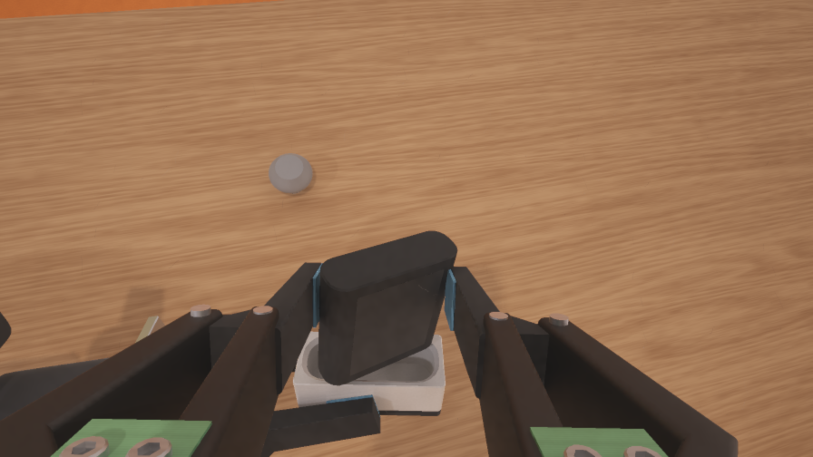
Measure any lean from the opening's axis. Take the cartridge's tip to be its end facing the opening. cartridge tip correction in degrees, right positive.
6
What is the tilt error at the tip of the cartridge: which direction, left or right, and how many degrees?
Left, 6°
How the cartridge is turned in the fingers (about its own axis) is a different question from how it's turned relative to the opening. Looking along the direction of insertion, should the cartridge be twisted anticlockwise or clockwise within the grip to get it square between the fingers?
clockwise
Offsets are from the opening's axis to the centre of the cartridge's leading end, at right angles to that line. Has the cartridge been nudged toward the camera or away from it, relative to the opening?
Away from it
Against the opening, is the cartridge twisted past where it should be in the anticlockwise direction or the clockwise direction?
anticlockwise
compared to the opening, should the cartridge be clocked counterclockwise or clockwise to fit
clockwise
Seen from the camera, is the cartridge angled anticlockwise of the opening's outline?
Yes
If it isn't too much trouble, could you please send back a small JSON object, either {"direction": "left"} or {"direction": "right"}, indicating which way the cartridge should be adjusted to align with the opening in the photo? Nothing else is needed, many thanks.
{"direction": "left"}
